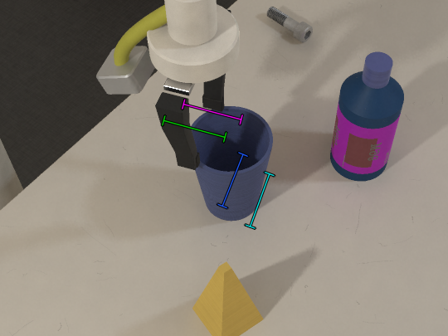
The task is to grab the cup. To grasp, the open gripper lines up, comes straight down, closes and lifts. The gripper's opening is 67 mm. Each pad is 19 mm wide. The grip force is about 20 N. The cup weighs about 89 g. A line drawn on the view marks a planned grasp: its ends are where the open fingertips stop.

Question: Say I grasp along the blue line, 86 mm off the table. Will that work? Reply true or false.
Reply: true
